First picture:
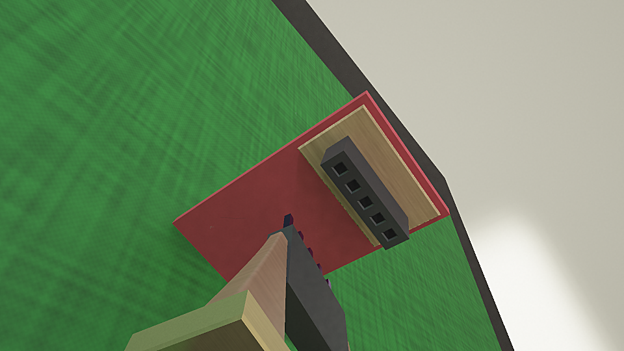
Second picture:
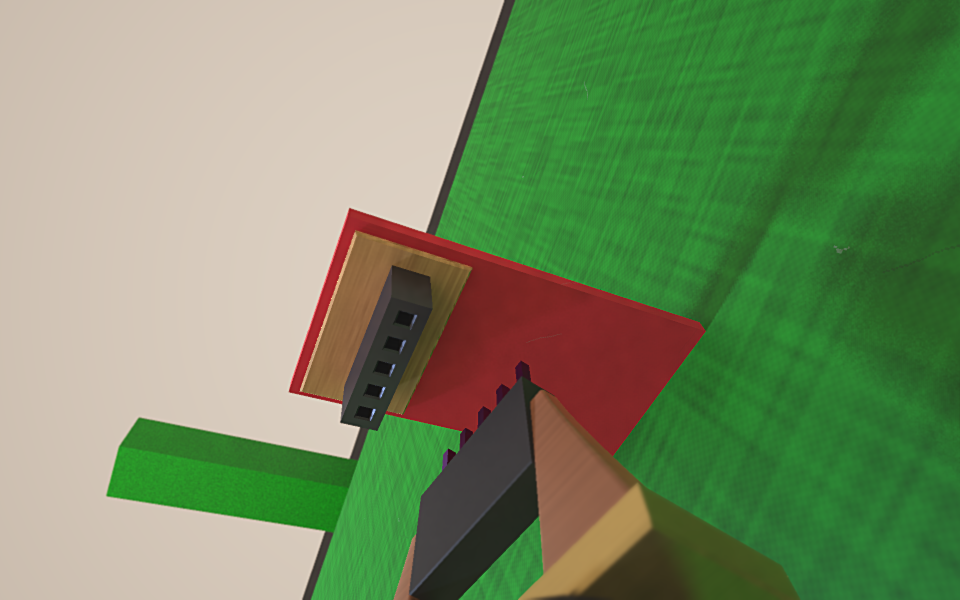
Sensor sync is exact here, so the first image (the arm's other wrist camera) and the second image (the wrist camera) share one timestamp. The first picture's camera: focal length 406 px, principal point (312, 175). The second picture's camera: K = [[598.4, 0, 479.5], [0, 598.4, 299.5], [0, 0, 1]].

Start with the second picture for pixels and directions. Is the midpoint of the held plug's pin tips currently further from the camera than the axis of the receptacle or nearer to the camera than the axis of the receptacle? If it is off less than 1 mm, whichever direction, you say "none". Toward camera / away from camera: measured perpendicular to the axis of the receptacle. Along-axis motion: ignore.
further
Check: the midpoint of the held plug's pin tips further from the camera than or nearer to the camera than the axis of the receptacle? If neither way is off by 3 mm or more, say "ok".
further
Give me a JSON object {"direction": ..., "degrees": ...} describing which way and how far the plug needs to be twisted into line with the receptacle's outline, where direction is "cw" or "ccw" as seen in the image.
{"direction": "ccw", "degrees": 11.6}
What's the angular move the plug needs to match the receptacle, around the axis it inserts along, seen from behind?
11.6 degrees counterclockwise
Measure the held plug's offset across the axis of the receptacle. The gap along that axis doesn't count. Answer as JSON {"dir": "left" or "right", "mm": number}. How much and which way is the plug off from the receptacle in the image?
{"dir": "right", "mm": 24}
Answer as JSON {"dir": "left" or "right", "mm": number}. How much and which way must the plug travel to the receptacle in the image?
{"dir": "left", "mm": 24}
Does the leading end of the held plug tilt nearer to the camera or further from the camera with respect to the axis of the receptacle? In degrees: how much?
further, 8.5°
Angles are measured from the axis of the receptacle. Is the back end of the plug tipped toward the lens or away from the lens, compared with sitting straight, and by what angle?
Toward the lens, 8.5°
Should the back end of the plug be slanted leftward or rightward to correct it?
It should be slanted rightward.
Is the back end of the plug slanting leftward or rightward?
It slants leftward.
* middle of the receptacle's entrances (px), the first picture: (365, 202)
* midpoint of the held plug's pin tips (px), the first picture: (308, 250)
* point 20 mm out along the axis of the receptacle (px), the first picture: (361, 234)
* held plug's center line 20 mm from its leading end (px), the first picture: (308, 287)
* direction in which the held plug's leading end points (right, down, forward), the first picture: [0.00, -0.42, 0.91]
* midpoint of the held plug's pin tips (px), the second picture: (484, 411)
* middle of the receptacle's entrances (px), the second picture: (383, 369)
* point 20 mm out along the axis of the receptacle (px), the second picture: (381, 426)
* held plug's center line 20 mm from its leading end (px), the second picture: (485, 465)
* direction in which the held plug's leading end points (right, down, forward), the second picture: [0.00, -0.42, 0.91]
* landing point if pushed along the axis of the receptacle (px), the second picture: (480, 387)
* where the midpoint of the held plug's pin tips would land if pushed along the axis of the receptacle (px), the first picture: (313, 236)
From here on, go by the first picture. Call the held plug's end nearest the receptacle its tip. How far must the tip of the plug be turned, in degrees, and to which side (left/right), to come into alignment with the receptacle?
10.0 degrees, right
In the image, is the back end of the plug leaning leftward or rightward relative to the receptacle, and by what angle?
Rightward, 10.0°
